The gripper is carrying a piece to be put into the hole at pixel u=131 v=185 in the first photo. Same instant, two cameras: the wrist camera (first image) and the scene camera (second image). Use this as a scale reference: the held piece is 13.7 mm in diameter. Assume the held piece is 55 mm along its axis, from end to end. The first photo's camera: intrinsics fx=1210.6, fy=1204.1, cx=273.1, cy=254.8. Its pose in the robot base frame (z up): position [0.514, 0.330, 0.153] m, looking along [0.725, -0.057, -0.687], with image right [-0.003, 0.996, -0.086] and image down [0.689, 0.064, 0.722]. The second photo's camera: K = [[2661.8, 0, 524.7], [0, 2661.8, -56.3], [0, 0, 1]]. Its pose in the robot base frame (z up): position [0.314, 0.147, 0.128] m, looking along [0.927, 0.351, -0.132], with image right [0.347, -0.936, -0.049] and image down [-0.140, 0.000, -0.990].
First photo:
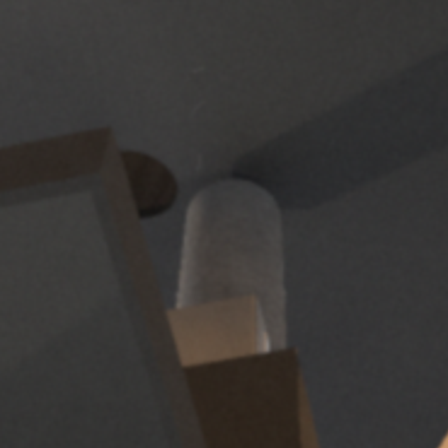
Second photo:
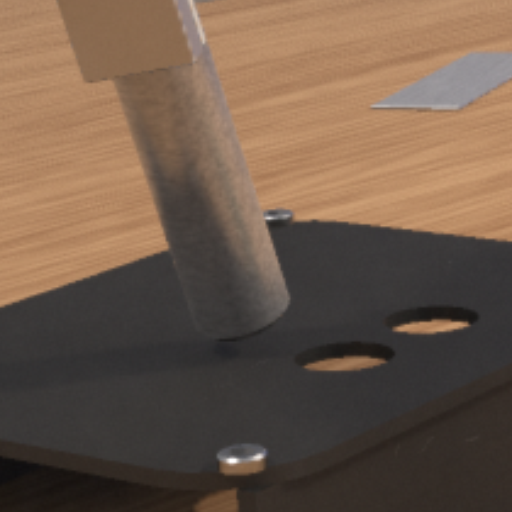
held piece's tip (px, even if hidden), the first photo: (233, 217)
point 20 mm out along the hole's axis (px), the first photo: (107, 285)
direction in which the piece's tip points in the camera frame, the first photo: [-0.01, -0.49, 0.87]
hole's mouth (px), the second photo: (344, 356)
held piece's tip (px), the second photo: (245, 319)
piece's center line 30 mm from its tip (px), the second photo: (183, 132)
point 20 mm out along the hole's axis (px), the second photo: (336, 214)
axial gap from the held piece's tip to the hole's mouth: 4.0 mm
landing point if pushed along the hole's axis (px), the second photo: (246, 347)
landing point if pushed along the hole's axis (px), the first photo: (236, 198)

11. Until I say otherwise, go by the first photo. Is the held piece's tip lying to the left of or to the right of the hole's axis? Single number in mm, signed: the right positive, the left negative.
15.6

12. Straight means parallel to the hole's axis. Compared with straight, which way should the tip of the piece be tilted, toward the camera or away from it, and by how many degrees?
Toward the camera, 18°

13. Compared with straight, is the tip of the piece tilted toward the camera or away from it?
The tip is tilted 18° away from the camera.

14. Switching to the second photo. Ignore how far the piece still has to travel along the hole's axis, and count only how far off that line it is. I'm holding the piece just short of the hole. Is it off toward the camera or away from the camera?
It's off away from the camera.
